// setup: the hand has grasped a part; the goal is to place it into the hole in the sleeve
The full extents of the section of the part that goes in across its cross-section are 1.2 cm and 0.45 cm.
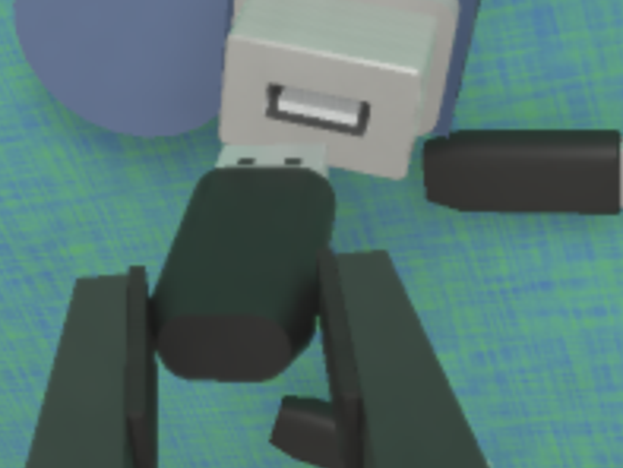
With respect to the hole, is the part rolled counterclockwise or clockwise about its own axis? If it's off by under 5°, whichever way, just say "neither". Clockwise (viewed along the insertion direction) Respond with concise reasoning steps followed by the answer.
Across its tip, its midline runs from (224, 162) to (327, 161)
Matched to the hole, that would run from (224, 153) to (326, 170)
So it's rolled about 10° counterclockwise
=> counterclockwise

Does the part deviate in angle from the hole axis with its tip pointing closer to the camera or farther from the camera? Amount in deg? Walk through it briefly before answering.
If it were straight, the part would be seen about 37° from end-on
It's seen about 22° from end-on
Its tail end leans 37 - 22 = 15° closer to the camera, so its tip points farther from the camera
=> farther, 15°

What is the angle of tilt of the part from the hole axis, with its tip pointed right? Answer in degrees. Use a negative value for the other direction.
-2

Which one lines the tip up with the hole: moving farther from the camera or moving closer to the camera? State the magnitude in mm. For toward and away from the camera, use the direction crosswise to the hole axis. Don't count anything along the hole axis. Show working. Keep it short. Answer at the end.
Tip at (275, 162), hole at (316, 110)
Gap along the axis ≈ 8.4 mm
Pushed straight in, it lands at (291, 122)
Its miss has a component of 20.6 px farther from the camera
Scale that way ≈ 6.86 px/mm
Offset = 20.6 / 6.86 = 3.0 mm
=> closer, 3.0 mm

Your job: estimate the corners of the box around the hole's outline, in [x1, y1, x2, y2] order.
[263, 82, 371, 138]

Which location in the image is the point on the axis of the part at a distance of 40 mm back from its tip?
(231, 320)

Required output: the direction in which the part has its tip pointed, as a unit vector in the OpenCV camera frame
[0.15, -0.40, 0.91]

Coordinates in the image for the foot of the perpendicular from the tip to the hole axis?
(301, 149)
